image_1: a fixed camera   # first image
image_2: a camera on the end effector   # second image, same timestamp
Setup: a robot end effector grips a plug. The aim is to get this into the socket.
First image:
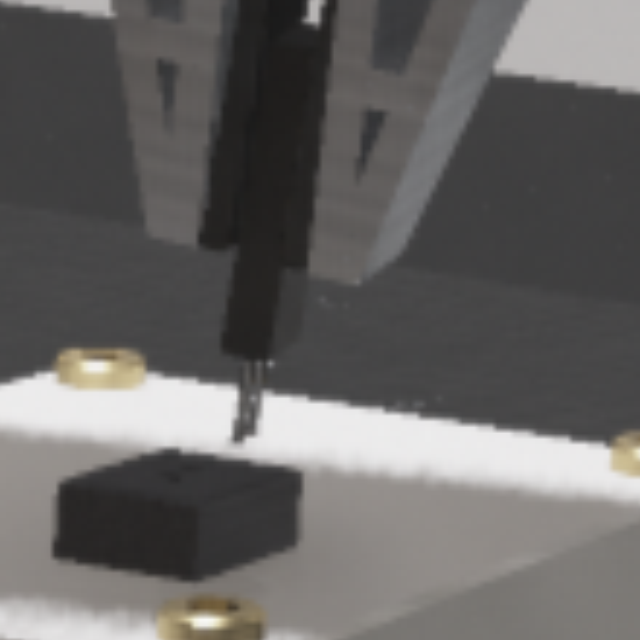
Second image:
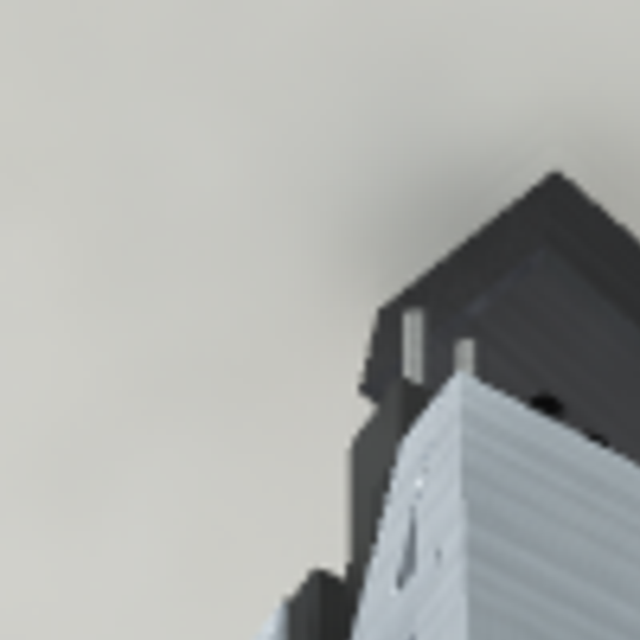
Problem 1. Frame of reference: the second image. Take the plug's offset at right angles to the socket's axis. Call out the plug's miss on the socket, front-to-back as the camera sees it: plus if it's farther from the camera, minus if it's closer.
-4.5 mm
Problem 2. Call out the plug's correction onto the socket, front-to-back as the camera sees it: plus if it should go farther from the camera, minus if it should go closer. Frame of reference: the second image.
+4.5 mm
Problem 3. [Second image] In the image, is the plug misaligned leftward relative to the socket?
Yes
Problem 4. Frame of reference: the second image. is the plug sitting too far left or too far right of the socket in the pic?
too far left
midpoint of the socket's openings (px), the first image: (182,473)
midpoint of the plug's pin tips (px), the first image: (244,438)
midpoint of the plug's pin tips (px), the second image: (442,333)
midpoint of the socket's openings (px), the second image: (568,430)
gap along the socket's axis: 1.2 mm
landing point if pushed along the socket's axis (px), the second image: (447,313)
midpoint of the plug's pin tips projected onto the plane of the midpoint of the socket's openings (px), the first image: (242,456)
